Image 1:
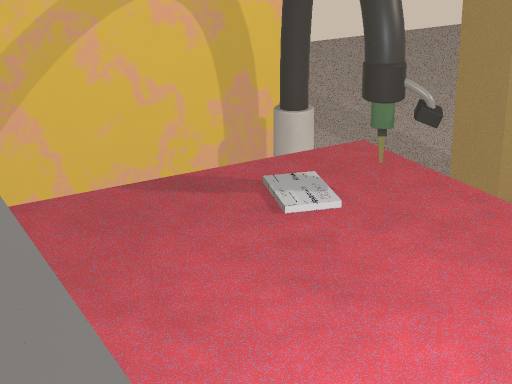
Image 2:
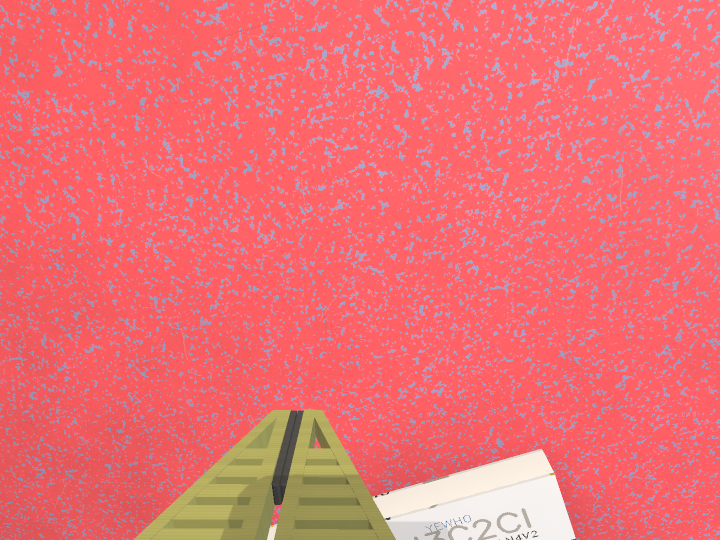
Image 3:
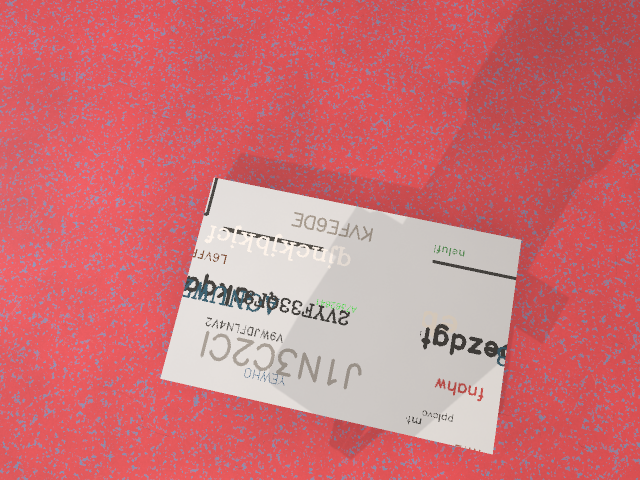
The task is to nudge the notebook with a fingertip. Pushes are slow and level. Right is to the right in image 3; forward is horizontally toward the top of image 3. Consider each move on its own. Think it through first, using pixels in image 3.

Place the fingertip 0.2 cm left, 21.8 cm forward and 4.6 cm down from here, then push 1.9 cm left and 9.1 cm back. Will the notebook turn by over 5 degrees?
Center of mass: (344, 307)
Path: (252, 119) to (204, 305)
Looking along the push, its line passes 6.3 cm right of the center of mass.
Pushing on the right turns it counterclockwise.
Answer: Yes.

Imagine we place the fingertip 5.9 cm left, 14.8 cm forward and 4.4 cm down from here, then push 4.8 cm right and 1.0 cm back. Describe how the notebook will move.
Center of mass: (344, 307)
Path: (125, 258) to (226, 279)
Looking along the push, its line passes 0.1 cm left of the center of mass.
That leaves almost no lever to turn it.
Answer: It slides along with almost no turn.

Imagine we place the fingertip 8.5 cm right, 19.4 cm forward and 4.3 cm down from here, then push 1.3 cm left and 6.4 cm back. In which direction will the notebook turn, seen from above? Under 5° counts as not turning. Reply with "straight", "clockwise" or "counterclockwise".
Center of mass: (344, 307)
Path: (429, 162) to (407, 295)
Looking along the push, its line passes 2.7 cm left of the center of mass.
Pushing on the left turns it clockwise.
Answer: clockwise

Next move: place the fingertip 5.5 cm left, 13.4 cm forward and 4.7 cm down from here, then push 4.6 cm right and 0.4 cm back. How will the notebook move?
Center of mass: (344, 307)
Path: (133, 289) to (232, 298)
The line of the push goes through the center of mass.
That leaves almost no lever to turn it.
Answer: It slides along with almost no turn.

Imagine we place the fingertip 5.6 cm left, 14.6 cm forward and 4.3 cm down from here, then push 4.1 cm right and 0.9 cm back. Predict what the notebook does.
Center of mass: (344, 307)
Path: (131, 262) to (219, 281)
The line of the push goes through the center of mass.
That leaves almost no lever to turn it.
Answer: It slides along with almost no turn.
